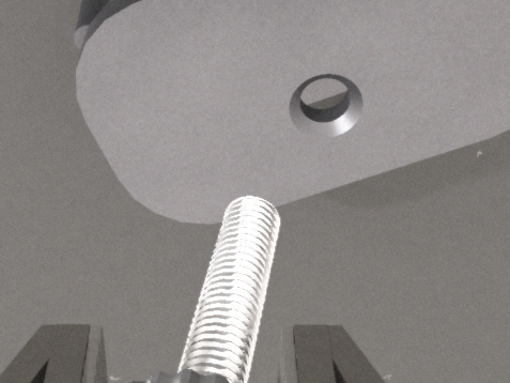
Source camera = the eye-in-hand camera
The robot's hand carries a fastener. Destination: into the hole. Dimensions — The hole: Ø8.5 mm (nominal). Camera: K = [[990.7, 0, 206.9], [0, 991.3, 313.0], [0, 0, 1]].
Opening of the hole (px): (325, 106)
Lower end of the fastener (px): (252, 218)
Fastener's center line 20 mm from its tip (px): (230, 306)
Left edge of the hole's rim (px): (300, 109)
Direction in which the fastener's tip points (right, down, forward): [0.17, -0.62, 0.77]
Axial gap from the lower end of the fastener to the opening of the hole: 36 mm
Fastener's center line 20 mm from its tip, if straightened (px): (257, 317)
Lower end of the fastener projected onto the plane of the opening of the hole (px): (246, 85)
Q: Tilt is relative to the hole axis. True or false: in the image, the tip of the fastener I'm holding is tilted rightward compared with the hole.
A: True
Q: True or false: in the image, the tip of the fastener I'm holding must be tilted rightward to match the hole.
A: False
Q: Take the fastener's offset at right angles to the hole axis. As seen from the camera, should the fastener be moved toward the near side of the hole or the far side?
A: far
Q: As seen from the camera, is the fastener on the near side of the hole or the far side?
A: near
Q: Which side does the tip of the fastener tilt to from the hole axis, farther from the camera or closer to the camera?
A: Farther
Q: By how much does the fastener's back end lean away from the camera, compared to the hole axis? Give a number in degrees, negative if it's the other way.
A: -5.9
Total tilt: 10.7°
